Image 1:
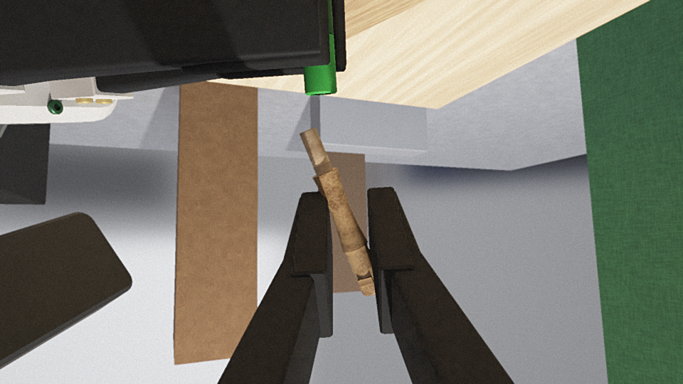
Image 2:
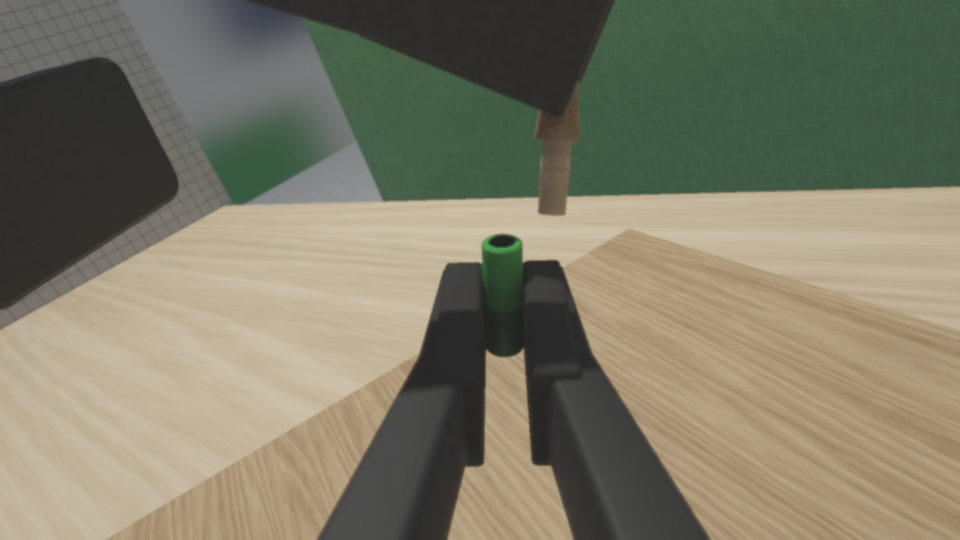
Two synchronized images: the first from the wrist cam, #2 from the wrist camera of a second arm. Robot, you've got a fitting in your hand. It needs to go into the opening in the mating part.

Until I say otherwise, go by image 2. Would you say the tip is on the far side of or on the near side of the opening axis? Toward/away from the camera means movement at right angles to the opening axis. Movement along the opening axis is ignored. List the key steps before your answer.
Image 2: tip at (551, 214), opening at (501, 241)
Image 1: tip at (307, 130), opening at (321, 94)
Let g be the gap along the axis, d the offset away from image 2's camera, and s the offset to the right in image 2
s ≈ 8.7 mm
In image 2 it looks 4.3 mm out along the axis: 0.89 g + 0.45 d - 0.02 s = 4.3
In image 1 it looks -4.3 mm across the axis (right is positive): 0.97 d + 0.24 s = -4.3
Solving: g = 8.4 mm, d = -6.6 mm
=> near side
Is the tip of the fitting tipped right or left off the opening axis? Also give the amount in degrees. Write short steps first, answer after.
Tip at (551, 214)
10 mm back along its center line: (555, 153)
If it were straight, that would be at (552, 156)
The difference has a component of 4.1 px right
At about 6.28 px/mm, that's 4.1 / 6.28 = 0.7 mm
Its back end leans asin(0.7 / 10) = 4° that way, so its tip points left
=> left, 4°
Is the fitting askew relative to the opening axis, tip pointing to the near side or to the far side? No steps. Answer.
near side
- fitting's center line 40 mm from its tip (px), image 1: (362, 264)
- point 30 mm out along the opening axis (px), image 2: (497, 73)
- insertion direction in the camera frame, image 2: [0.04, 0.87, 0.49]
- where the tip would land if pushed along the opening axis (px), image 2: (550, 258)
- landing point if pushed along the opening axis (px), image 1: (304, 98)
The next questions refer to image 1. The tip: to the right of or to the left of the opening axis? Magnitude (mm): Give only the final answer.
left, 4.1 mm
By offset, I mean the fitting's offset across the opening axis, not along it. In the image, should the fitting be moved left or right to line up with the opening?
Right
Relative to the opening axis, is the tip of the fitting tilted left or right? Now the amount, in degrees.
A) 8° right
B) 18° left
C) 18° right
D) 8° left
B
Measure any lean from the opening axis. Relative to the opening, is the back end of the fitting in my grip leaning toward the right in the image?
Yes
